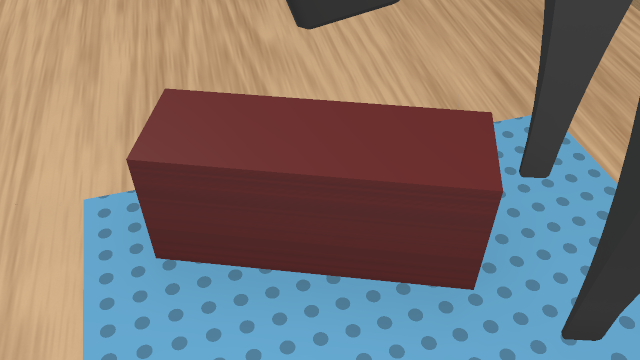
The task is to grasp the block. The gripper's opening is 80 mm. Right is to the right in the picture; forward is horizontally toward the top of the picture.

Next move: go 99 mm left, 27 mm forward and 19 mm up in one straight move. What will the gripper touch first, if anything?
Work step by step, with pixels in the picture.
Path of the gripper's tip: (553, 247) to (301, 164)
Height above the table: 18 mm to 37 mm
Nothing is in the way.
Answer: Nothing
